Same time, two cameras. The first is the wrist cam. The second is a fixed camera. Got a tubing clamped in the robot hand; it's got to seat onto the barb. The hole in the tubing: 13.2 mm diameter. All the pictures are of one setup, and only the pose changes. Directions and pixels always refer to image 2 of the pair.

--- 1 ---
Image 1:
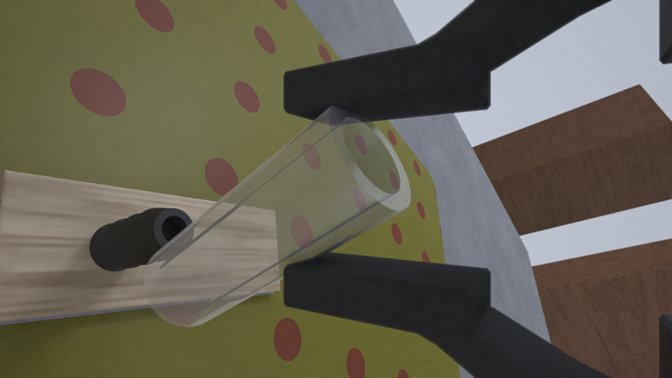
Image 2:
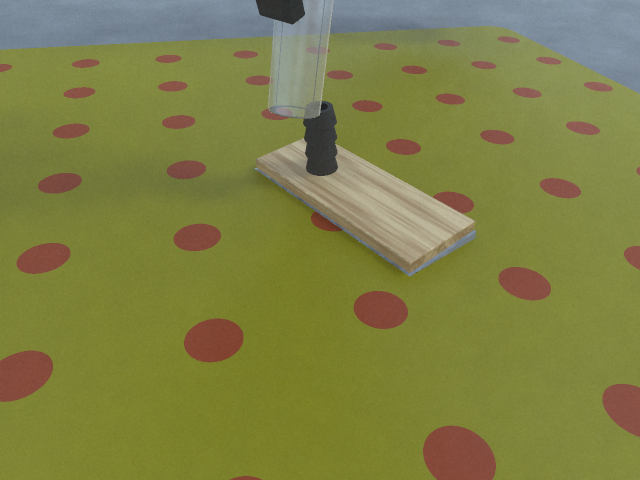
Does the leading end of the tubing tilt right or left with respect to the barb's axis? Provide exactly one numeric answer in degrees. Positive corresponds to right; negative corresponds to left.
-10
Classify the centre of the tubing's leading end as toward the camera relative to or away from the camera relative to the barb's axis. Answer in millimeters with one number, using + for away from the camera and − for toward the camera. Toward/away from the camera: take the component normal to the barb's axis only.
-8.2
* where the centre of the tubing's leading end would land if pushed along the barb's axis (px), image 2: [294, 118]

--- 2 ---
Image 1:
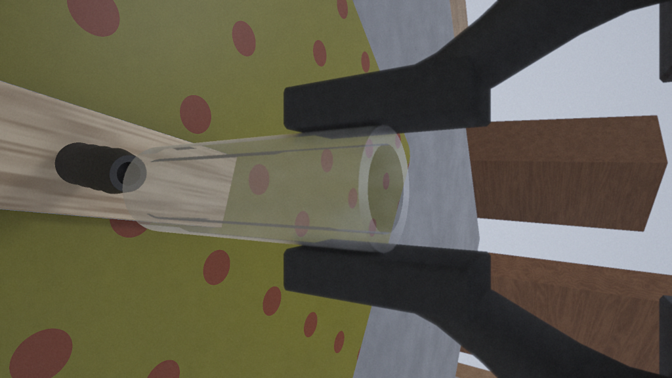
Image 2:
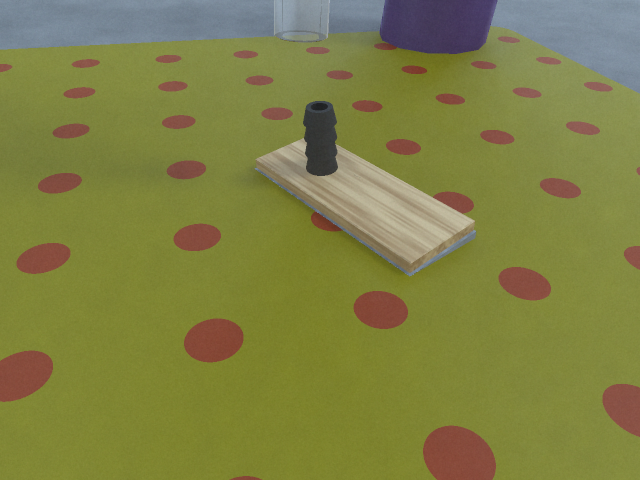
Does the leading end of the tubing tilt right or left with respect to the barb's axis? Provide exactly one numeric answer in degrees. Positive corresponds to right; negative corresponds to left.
-5
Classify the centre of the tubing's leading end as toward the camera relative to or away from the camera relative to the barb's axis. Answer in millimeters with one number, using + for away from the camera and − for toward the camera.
3.9
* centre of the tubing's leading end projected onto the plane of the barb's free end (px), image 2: [305, 102]

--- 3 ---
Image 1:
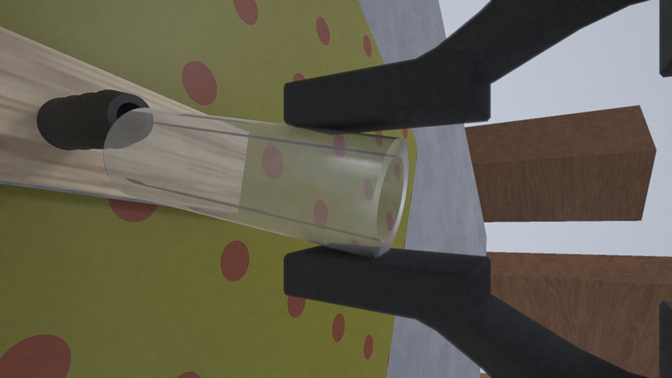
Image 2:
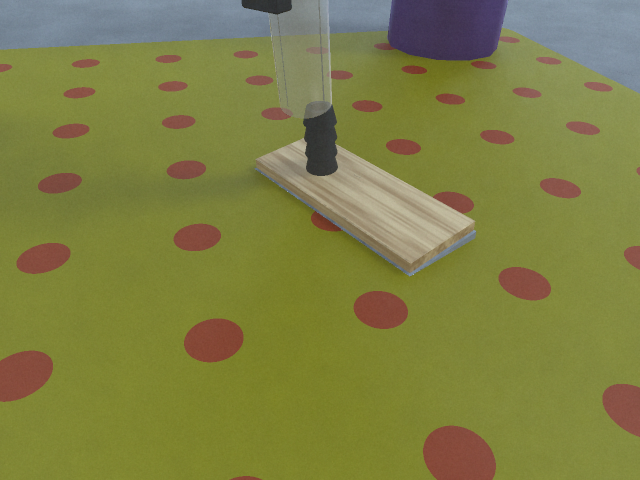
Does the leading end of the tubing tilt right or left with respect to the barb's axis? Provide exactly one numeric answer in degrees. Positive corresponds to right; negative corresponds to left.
1
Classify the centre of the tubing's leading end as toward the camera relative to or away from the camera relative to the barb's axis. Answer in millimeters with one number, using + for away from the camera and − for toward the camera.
-5.8
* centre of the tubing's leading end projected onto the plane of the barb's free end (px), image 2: [306, 114]

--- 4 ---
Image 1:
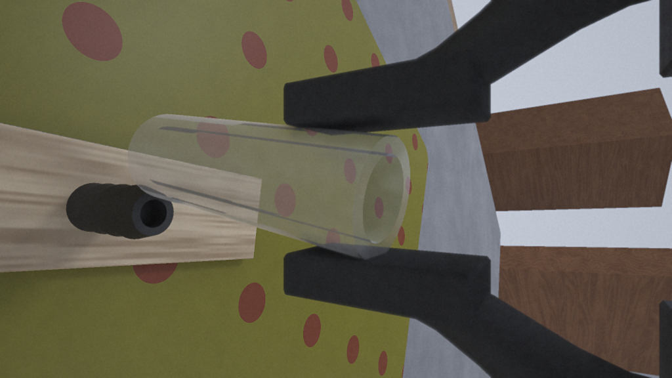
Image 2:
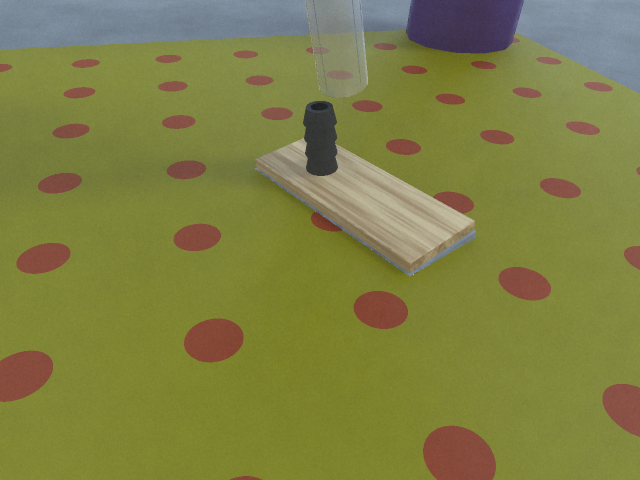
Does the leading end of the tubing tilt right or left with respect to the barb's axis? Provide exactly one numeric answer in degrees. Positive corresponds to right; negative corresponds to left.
6
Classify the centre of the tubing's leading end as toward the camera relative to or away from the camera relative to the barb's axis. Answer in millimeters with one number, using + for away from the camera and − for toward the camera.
8.9
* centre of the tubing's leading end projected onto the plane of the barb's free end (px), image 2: [343, 95]

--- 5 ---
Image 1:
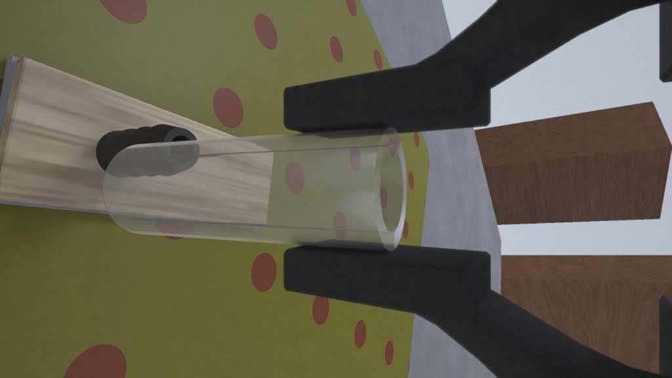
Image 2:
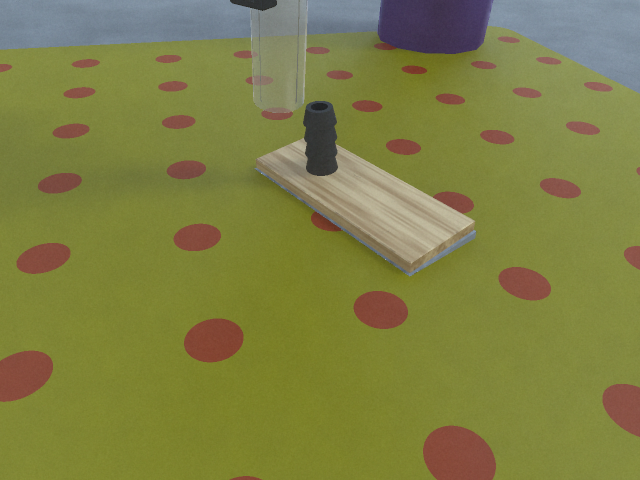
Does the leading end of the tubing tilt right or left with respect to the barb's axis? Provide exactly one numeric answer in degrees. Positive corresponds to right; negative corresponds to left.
-5
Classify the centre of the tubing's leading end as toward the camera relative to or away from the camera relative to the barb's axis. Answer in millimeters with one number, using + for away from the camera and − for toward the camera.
1.1
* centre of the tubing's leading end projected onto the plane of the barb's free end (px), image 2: [279, 107]

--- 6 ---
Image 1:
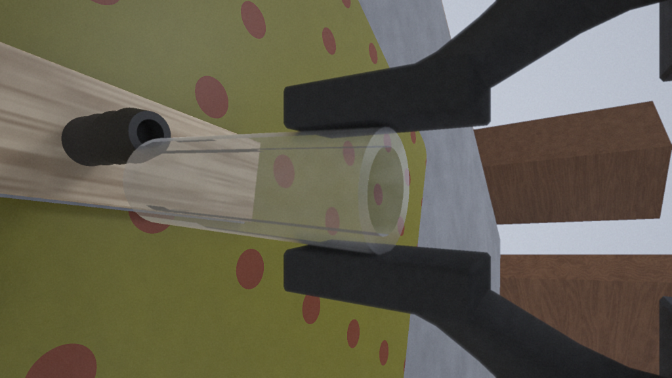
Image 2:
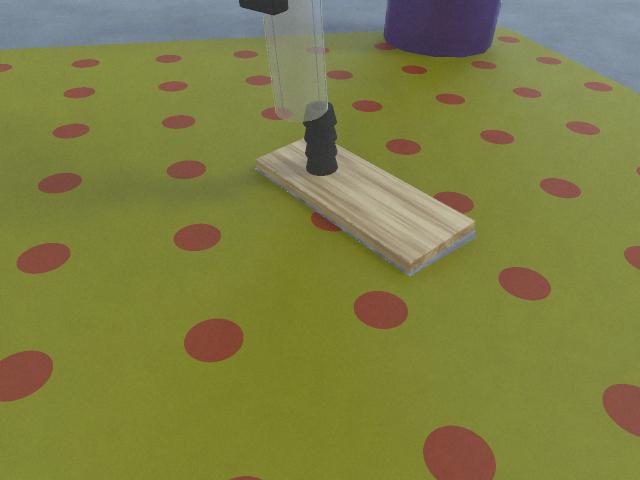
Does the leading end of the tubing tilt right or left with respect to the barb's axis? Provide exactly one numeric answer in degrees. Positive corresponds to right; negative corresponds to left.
2
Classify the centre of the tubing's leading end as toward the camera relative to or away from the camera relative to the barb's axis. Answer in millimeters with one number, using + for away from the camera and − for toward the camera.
-8.4
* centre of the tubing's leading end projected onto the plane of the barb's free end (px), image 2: [302, 118]
